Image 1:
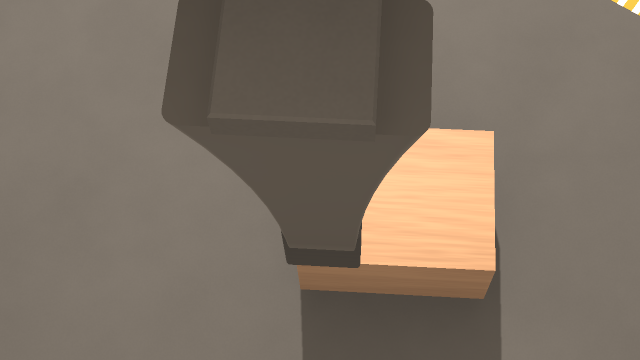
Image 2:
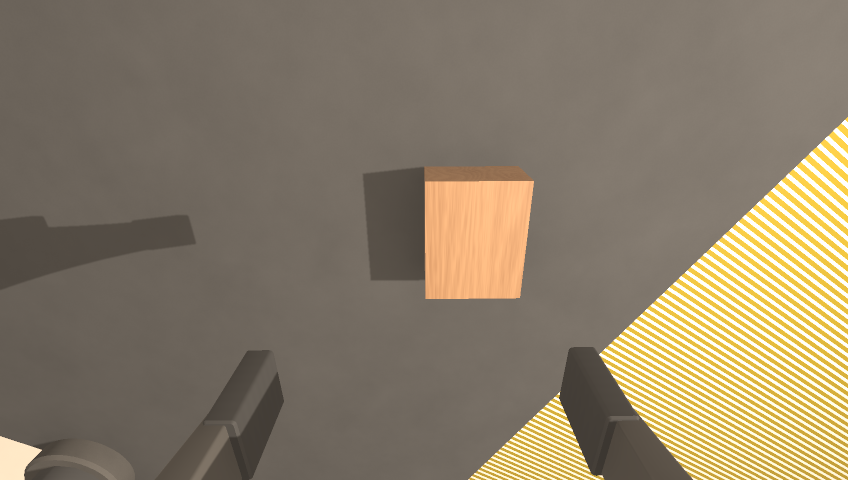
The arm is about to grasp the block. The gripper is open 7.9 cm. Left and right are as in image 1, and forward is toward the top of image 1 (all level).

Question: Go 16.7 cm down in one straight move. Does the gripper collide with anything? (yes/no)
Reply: yes
